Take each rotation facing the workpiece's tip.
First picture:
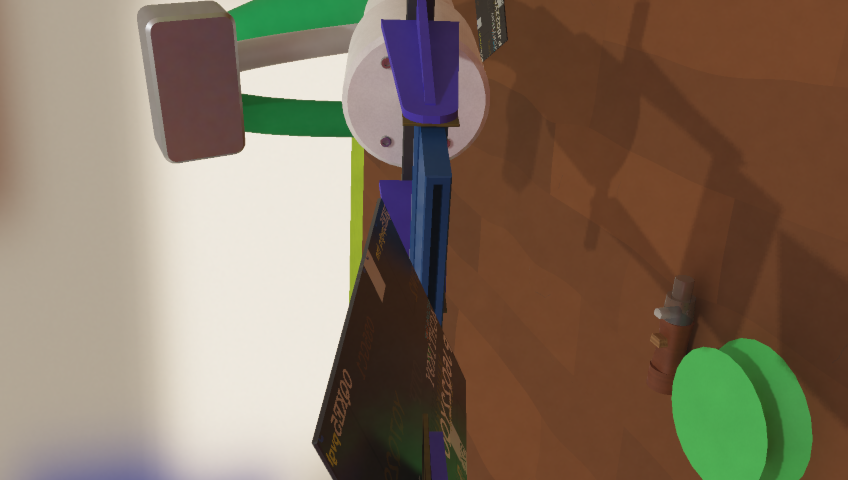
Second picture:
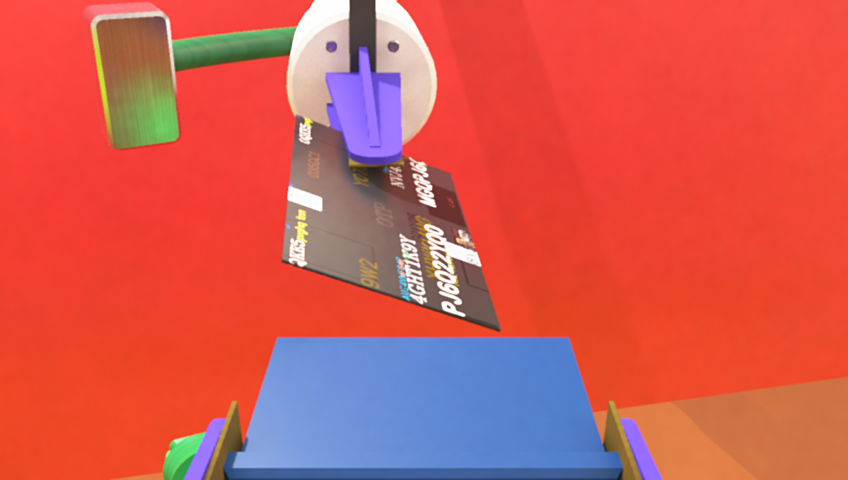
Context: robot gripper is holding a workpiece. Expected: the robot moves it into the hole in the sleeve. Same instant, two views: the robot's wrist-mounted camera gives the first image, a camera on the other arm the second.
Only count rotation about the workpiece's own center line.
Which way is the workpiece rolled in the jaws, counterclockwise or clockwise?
Clockwise
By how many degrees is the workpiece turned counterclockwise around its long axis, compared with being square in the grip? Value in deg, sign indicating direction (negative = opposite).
-23
